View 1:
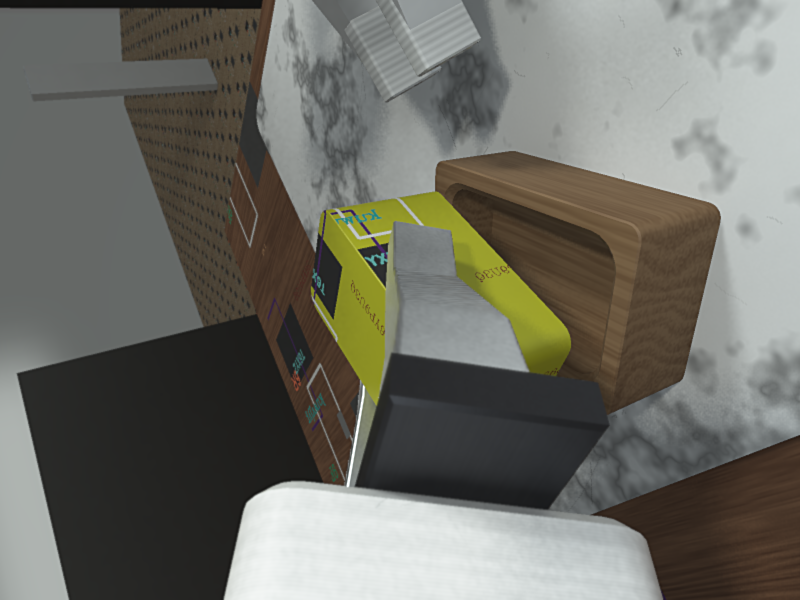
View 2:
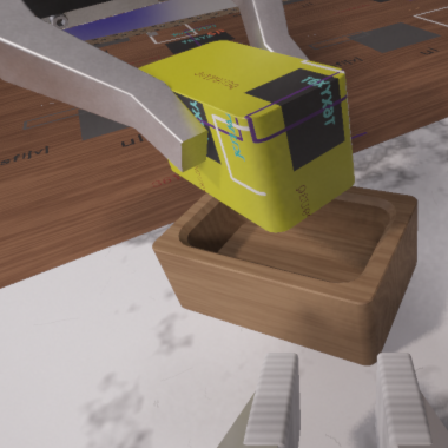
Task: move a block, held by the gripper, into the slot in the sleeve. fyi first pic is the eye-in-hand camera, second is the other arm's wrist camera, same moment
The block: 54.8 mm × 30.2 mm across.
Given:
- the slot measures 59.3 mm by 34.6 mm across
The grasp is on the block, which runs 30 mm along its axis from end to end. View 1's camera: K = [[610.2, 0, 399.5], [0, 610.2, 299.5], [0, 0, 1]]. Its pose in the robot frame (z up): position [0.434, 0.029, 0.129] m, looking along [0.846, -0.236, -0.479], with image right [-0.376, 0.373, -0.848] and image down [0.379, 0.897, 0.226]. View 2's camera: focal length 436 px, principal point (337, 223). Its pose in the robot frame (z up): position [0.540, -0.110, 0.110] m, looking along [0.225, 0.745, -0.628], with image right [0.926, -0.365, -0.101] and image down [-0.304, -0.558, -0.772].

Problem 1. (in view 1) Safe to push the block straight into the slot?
No. Twist the block 21 degrees counterclockwise, as seen from its back end. Shift the block 3.7 mm toward the top of the picture and 5.5 mm to the far side. Then push it straight in.
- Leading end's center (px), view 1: (478, 300)
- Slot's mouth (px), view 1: (511, 276)
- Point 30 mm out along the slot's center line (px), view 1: (415, 302)
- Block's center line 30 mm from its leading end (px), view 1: (368, 332)
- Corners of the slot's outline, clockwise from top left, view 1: (447, 185), (612, 247), (590, 386), (443, 295)
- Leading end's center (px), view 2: (257, 173)
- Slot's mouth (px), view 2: (286, 221)
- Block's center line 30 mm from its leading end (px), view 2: (231, 72)
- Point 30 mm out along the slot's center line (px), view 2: (267, 134)
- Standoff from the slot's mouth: 16.4 mm
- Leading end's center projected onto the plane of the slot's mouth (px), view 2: (269, 216)
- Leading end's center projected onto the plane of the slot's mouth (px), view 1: (529, 286)
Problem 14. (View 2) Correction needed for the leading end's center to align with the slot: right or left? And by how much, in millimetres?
Right, 5.0 mm
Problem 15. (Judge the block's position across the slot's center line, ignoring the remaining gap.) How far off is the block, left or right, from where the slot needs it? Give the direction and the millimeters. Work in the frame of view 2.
5.0 mm left
